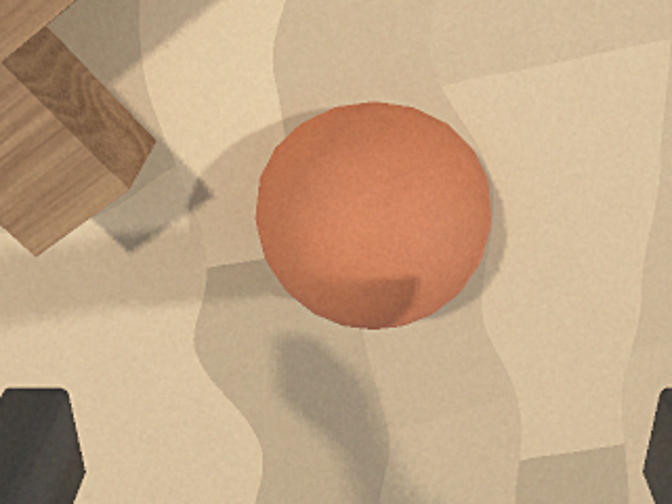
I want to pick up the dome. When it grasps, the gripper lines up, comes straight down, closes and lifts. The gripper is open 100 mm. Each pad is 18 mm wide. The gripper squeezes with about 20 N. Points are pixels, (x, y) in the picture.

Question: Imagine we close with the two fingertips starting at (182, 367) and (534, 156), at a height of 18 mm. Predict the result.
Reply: It slips out of the fingers as they lift.
